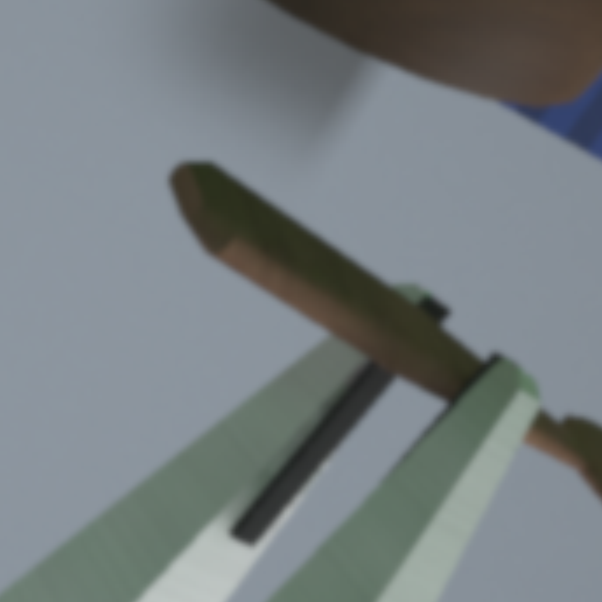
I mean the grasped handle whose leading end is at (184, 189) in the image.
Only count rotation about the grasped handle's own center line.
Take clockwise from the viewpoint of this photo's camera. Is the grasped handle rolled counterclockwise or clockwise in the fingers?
clockwise
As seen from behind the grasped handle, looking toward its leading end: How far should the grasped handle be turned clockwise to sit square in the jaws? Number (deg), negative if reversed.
15
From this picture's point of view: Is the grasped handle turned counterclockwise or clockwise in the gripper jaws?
clockwise
